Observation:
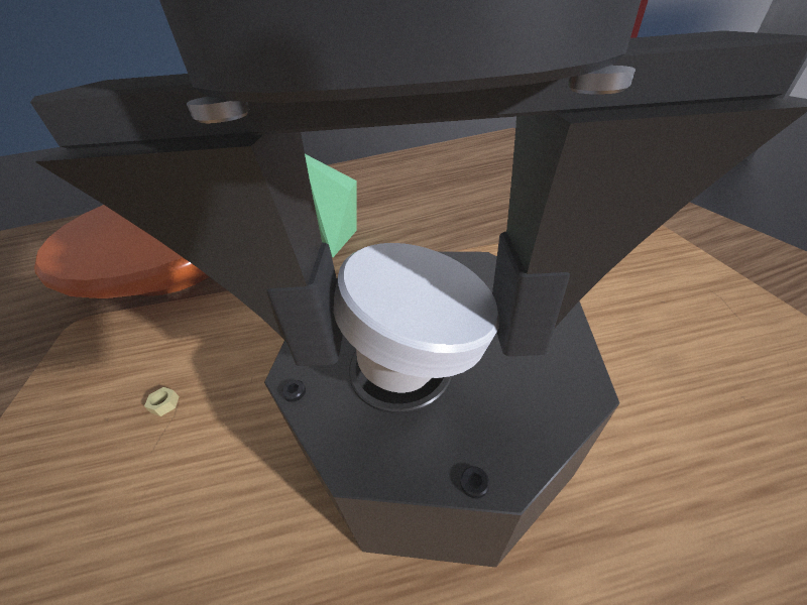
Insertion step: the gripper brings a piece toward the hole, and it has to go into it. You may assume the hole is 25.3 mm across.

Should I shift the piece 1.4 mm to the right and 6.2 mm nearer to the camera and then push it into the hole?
No. That move goes the wrong way. Tilt the piece's top 18.9 degrees to the left, pivoting on its lower end. Shift the piece 1.4 mm to the right and 6.2 mm further from the camera. Then push it straight in.
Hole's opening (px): (400, 363)
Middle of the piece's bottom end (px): (394, 360)
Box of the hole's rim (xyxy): [355, 330, 446, 403]
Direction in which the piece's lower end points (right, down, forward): [-0.26, 0.75, 0.60]
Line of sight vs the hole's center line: 38.3 degrees
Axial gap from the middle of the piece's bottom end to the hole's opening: 9.4 mm
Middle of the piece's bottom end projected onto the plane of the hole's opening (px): (397, 382)
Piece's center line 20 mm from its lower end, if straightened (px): (387, 300)
